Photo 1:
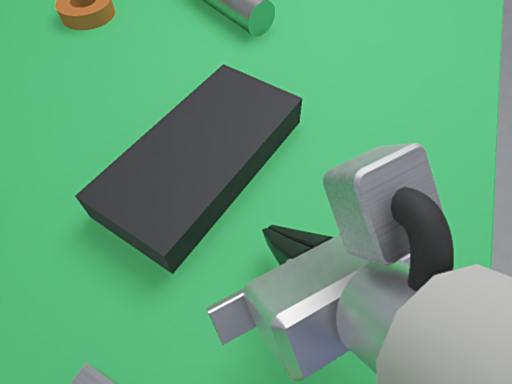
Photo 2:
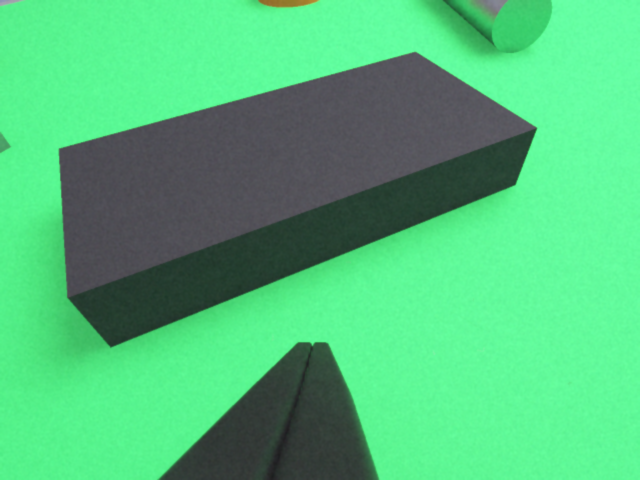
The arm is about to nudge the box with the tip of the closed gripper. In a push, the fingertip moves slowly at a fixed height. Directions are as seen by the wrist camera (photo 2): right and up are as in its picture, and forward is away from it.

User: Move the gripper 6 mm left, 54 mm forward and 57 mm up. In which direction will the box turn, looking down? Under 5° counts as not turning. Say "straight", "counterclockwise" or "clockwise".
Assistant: straight
